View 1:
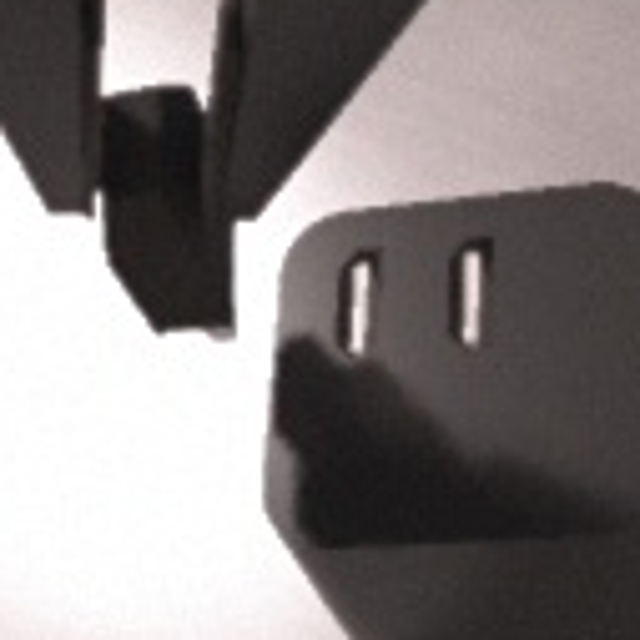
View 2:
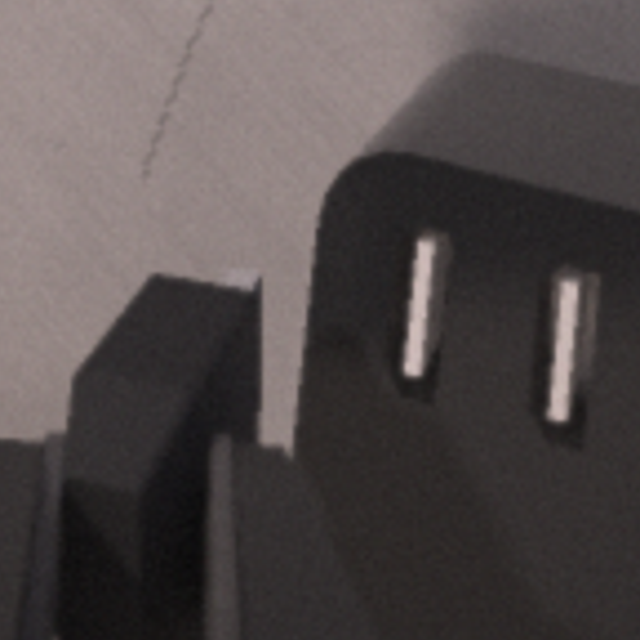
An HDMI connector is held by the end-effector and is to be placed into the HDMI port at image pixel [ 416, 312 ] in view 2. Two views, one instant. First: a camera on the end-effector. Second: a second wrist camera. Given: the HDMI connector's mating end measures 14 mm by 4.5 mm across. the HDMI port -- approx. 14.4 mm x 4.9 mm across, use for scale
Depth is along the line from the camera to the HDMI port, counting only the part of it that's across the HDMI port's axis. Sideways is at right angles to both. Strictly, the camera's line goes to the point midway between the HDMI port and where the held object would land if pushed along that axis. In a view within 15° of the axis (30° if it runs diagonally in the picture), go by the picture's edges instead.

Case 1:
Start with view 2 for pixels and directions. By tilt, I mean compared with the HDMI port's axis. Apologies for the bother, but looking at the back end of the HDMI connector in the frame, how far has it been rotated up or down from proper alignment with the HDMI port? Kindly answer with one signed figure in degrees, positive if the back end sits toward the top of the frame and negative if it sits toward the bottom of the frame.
-4.8°
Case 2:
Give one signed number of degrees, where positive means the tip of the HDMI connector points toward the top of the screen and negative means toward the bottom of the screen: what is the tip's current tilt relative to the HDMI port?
4.8
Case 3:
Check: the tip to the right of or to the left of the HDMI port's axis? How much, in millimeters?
Left, 13 mm
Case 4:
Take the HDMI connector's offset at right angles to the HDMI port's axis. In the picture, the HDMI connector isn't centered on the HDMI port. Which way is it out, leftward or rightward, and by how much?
Leftward, 13 mm
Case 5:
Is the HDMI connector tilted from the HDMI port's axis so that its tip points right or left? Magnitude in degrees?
Left, 2.3 deg
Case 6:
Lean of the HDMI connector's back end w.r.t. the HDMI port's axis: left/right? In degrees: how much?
Right, 2.3 deg
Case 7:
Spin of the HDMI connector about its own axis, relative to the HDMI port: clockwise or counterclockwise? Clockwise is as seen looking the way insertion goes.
Counterclockwise
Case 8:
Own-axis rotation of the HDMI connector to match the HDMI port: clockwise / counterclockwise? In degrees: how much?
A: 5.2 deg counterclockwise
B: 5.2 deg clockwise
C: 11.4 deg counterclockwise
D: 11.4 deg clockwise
B
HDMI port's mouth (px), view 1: [357, 303]
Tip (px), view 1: [218, 289]
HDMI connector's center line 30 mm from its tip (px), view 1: [131, 145]
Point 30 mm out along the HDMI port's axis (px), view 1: [279, 146]
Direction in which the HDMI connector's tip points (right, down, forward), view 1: [0.30, 0.49, 0.82]
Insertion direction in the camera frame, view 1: [0.34, 0.55, 0.76]
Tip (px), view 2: [237, 351]
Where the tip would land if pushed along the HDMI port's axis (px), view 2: [274, 306]
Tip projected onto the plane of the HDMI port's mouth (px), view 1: [246, 335]
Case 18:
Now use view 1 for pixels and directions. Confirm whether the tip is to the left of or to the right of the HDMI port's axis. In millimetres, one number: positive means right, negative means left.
-13
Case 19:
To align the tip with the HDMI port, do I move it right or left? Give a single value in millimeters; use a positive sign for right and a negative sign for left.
13
